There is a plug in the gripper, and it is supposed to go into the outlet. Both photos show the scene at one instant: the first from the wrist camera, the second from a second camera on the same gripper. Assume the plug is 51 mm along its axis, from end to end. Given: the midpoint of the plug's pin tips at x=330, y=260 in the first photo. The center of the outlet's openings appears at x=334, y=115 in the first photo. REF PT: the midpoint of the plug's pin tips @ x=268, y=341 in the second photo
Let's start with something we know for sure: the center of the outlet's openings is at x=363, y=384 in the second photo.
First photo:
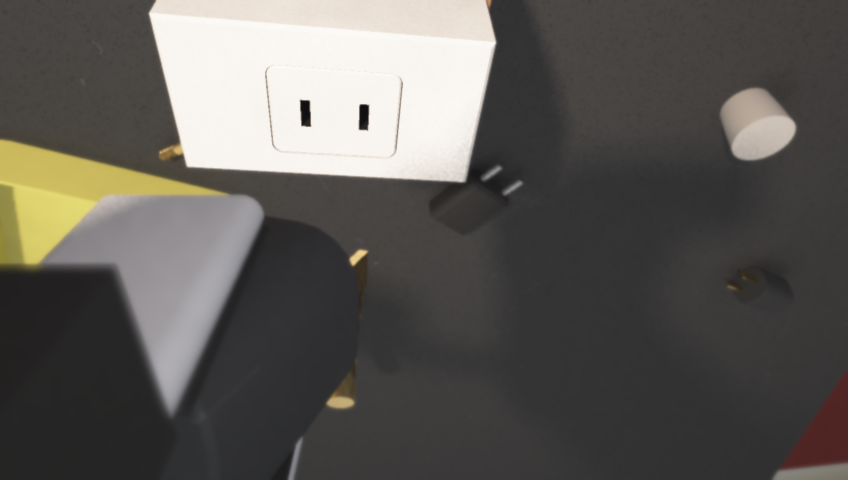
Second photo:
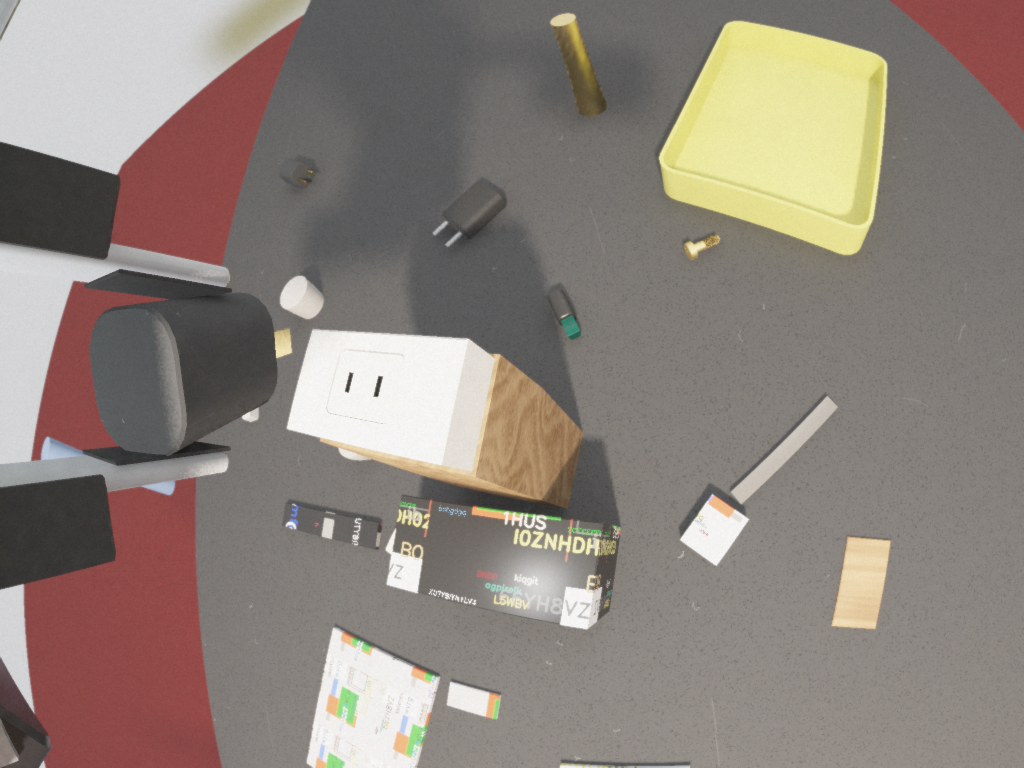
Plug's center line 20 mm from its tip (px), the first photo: x=270, y=311
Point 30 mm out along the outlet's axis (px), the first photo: x=325, y=211
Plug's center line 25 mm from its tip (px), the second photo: x=213, y=357
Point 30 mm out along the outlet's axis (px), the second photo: x=298, y=357
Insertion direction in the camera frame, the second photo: [0.36, 0.26, 0.90]
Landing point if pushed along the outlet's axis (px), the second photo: x=360, y=380
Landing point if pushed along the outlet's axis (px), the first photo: x=342, y=120

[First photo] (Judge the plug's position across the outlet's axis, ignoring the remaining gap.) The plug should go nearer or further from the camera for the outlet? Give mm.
Nearer, 1.0 mm.

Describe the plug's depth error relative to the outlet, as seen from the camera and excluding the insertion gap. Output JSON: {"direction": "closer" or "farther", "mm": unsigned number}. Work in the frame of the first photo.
{"direction": "farther", "mm": 1.0}

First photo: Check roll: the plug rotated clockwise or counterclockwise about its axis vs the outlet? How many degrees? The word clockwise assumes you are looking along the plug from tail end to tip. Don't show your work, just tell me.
6° counterclockwise

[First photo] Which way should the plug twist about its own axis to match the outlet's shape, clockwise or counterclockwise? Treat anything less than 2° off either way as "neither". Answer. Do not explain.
Clockwise

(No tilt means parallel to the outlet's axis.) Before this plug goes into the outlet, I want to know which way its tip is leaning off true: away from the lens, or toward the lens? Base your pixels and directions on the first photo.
Away from the lens

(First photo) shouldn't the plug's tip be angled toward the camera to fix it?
yes

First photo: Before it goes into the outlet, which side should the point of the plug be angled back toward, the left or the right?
It should be angled back toward the left.

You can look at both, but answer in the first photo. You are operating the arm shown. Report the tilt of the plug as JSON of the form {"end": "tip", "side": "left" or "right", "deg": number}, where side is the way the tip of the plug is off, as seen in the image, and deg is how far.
{"end": "tip", "side": "right", "deg": 23}

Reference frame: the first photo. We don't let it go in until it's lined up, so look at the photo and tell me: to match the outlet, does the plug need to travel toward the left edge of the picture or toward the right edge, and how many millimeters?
Toward the left edge, 1.7 mm

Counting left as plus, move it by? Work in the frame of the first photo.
1.7 mm

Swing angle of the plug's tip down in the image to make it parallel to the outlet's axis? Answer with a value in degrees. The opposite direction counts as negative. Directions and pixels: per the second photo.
19

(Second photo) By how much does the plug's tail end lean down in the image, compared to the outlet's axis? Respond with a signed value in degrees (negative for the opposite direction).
19
